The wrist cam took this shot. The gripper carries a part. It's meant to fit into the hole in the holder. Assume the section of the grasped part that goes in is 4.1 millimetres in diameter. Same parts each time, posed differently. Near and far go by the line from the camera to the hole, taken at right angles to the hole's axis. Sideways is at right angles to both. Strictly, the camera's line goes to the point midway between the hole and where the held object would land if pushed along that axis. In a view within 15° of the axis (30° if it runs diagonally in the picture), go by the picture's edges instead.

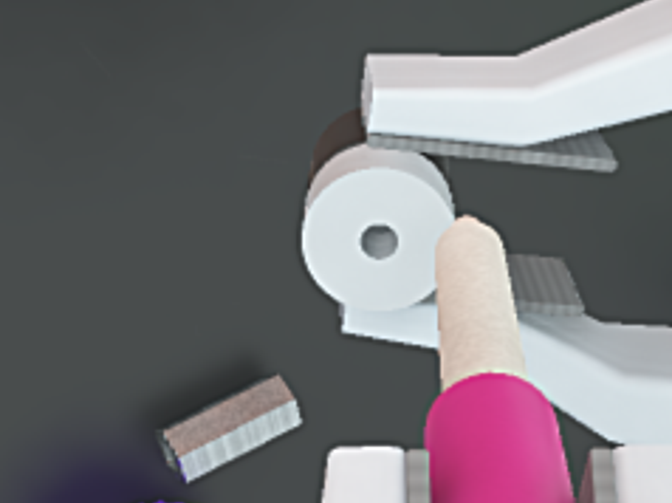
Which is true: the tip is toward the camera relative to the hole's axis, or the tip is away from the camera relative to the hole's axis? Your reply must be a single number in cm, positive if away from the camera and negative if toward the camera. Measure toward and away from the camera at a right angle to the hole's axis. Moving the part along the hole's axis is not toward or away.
-0.05
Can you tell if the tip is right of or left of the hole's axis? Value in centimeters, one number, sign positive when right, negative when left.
1.01
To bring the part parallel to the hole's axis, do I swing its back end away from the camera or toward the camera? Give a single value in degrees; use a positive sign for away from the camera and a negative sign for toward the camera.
4.8
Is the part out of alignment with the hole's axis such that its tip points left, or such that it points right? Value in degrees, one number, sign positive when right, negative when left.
0.5
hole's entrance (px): [379, 241]
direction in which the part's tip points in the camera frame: [0.02, -0.45, 0.89]

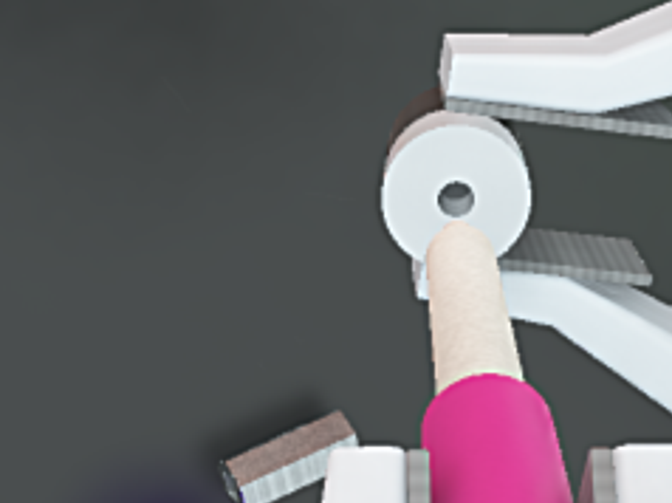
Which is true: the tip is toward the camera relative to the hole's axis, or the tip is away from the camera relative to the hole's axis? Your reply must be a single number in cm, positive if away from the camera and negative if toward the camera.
0.17
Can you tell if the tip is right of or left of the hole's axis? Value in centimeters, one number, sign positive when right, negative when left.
-0.01
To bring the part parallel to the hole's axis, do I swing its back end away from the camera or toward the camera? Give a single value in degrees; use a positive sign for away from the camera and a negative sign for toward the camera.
-0.2
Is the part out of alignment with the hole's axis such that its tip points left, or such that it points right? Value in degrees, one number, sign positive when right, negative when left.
-2.0
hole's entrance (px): [456, 199]
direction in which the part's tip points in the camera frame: [0.00, -0.44, 0.90]

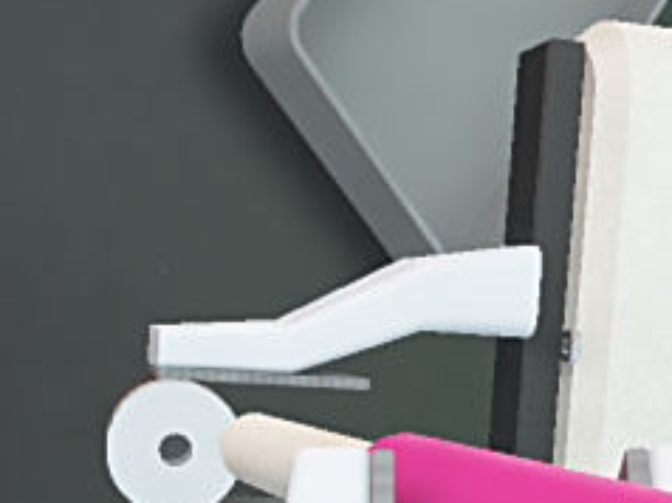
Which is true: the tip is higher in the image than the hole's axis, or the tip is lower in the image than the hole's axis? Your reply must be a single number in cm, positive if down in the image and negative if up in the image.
-0.35
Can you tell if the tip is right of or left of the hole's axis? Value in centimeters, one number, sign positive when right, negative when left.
0.58
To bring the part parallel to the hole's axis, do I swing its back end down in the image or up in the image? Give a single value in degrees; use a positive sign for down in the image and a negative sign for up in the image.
0.6
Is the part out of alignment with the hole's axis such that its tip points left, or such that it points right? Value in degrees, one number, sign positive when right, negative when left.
-10.2
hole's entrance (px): [175, 449]
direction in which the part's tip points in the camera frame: [-0.37, -0.09, 0.93]

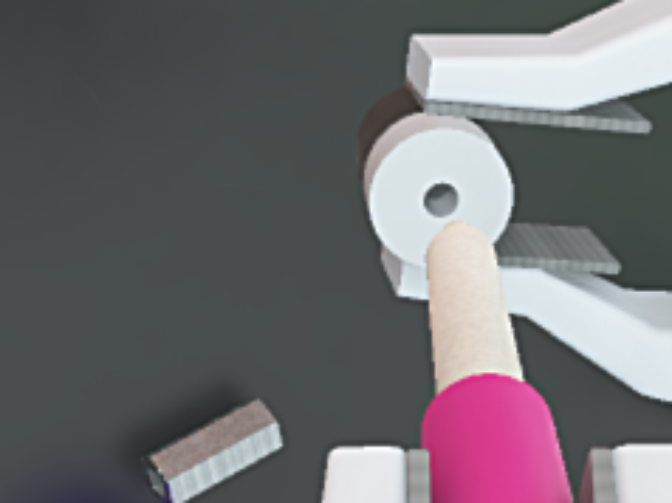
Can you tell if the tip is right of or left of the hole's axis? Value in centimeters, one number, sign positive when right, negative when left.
0.00
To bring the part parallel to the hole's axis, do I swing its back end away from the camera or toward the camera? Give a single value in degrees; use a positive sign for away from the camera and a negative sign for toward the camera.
3.4
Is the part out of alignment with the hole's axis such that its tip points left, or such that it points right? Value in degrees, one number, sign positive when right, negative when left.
4.5
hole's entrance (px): [441, 200]
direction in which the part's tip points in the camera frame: [0.00, -0.44, 0.90]

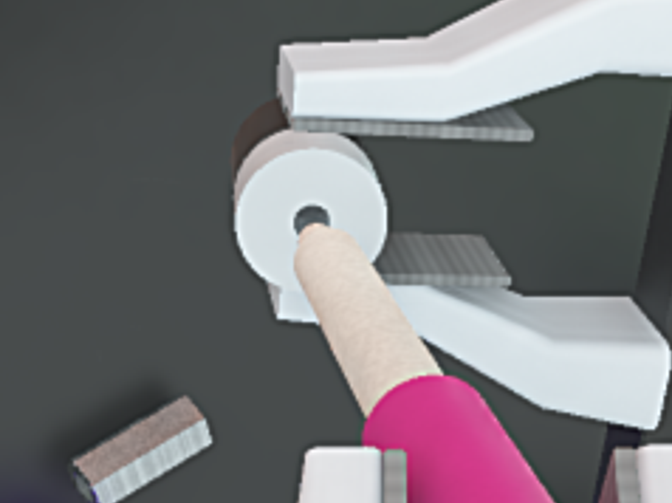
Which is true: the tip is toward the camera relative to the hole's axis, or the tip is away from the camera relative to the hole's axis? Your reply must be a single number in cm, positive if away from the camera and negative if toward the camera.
0.00
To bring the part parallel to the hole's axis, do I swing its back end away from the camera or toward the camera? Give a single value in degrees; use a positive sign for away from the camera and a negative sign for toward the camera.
2.1
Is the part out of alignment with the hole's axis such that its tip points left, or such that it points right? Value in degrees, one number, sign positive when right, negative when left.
-6.1
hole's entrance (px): [312, 222]
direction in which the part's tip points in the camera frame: [-0.22, -0.43, 0.88]
